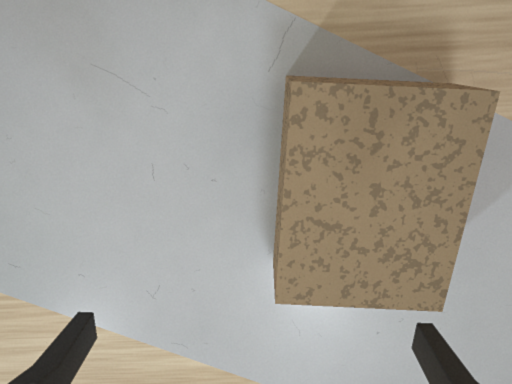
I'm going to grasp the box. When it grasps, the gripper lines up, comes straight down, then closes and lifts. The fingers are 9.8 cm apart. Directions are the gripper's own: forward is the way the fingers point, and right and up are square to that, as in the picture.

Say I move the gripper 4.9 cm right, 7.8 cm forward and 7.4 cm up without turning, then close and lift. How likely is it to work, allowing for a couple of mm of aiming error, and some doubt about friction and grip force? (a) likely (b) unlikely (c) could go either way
b

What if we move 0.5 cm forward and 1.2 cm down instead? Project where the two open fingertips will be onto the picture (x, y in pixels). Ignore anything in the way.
(108, 344) and (402, 354)

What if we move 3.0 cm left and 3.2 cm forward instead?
(52, 267) and (304, 275)

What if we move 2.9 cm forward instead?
(127, 273) and (385, 282)
